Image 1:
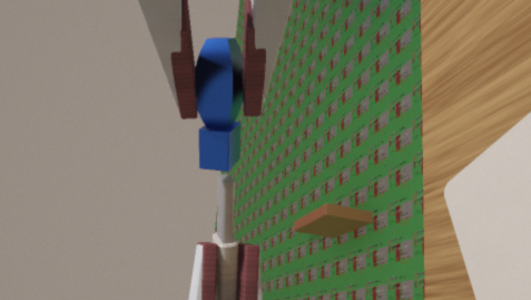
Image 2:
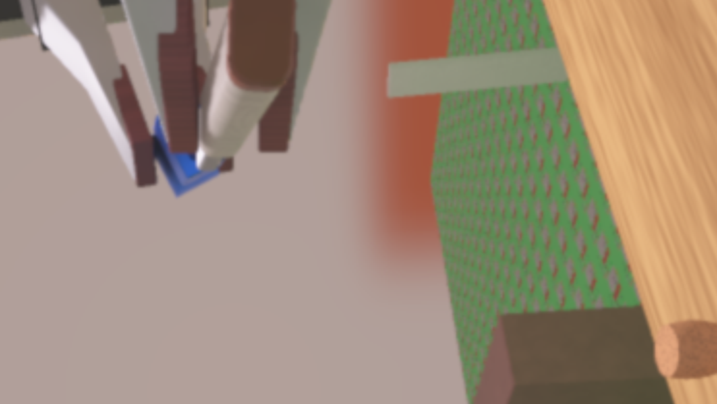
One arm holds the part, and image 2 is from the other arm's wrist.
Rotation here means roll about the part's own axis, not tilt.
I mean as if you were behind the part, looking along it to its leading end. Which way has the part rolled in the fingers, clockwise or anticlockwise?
Clockwise
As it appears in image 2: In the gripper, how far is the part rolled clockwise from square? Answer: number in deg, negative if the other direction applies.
-17
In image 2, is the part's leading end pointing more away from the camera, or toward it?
Toward
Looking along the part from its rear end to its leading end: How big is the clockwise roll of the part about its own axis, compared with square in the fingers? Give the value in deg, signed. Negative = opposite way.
17
